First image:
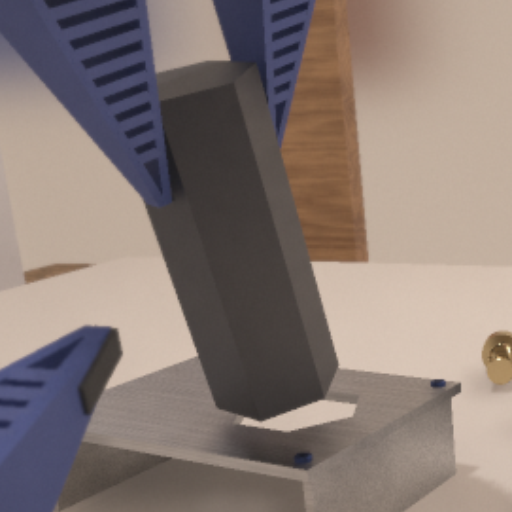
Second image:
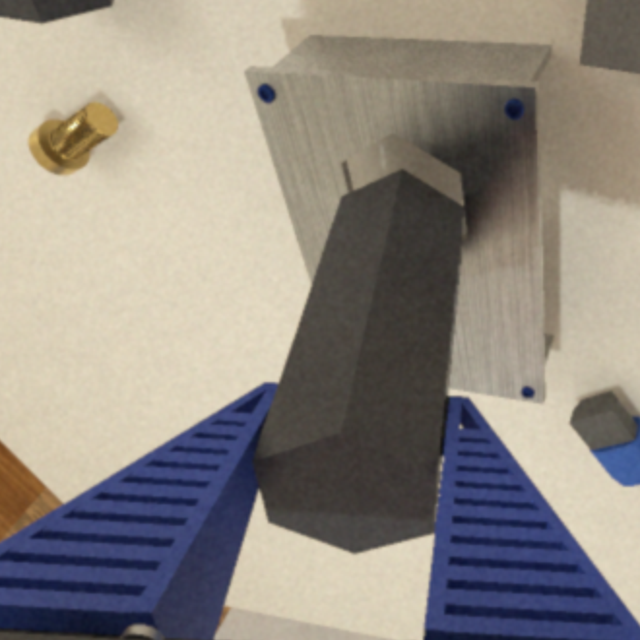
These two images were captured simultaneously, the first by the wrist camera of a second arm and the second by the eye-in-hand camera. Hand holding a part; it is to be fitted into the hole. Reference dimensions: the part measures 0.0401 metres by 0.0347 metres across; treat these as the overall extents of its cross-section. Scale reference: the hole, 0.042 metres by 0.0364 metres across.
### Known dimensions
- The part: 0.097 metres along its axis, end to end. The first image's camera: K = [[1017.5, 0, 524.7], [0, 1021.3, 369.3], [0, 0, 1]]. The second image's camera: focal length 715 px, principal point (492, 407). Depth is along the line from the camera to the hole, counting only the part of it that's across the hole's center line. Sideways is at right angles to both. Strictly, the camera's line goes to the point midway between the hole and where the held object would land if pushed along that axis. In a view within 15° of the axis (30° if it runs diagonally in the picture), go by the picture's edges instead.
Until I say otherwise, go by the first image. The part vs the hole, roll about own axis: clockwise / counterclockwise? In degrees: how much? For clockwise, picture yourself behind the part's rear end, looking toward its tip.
8° clockwise
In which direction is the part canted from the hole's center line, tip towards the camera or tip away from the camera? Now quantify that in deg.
12° away
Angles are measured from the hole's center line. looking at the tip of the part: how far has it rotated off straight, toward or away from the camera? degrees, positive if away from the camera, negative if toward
+12°
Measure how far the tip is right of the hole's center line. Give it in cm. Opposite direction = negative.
-0.5
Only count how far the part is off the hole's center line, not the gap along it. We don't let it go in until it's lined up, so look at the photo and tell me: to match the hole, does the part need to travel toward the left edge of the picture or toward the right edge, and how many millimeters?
Toward the right edge, 5 mm
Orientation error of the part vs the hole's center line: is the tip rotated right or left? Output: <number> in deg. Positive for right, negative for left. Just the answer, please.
9
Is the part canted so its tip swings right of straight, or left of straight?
Right
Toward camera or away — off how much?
3 mm away from the camera.
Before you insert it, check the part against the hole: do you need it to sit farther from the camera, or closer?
Closer
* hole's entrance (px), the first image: (298, 408)
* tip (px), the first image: (279, 386)
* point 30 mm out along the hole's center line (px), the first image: (288, 316)
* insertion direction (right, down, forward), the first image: [0.04, 0.96, 0.29]
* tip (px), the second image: (403, 232)
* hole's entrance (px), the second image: (405, 201)
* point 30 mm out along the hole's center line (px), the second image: (364, 260)
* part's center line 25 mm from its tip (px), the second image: (392, 283)
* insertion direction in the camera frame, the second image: [0.28, -0.71, 0.64]
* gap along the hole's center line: 0.7 cm
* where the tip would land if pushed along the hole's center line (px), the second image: (412, 218)
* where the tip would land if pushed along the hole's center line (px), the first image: (281, 407)
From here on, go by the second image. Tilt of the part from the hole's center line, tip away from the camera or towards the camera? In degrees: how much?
10° away
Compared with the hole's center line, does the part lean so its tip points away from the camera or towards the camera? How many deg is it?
10° away
